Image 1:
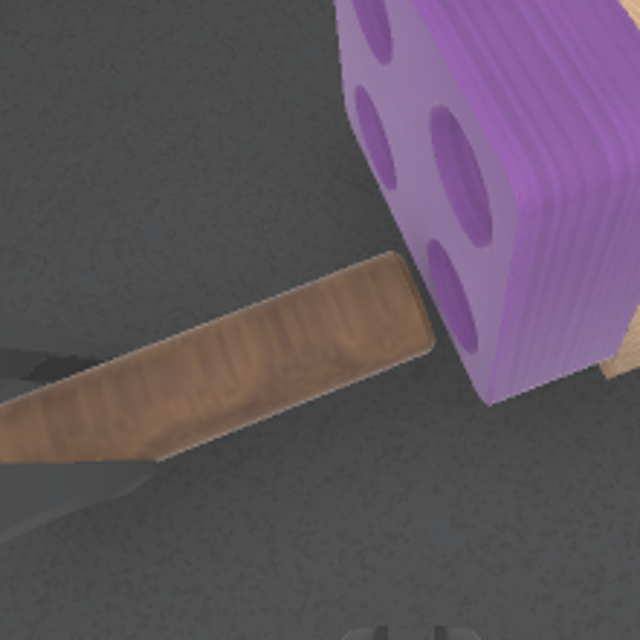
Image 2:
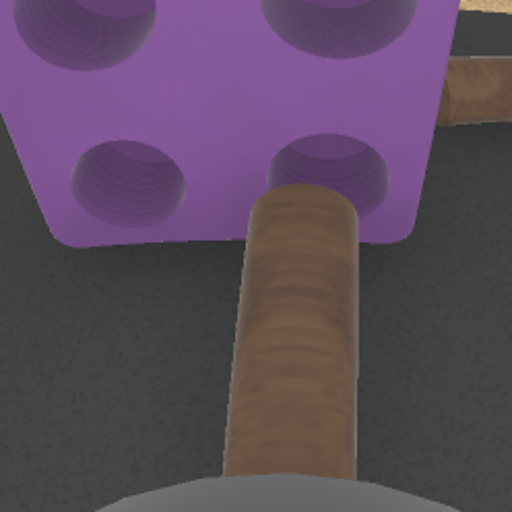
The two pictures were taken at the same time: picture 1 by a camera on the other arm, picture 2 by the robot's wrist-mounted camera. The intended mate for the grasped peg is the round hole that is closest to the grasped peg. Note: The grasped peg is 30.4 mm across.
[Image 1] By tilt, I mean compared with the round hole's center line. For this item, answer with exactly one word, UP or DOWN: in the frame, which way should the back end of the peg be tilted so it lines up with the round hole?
UP
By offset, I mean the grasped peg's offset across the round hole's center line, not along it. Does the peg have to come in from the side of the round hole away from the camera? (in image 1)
Yes
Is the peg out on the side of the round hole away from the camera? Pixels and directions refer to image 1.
Yes
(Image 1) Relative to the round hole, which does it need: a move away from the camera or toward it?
toward
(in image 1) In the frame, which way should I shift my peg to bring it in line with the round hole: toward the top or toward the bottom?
bottom
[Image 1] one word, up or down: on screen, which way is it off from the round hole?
up
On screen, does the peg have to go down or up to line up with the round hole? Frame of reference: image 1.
Down
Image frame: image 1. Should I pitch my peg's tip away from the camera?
Yes.
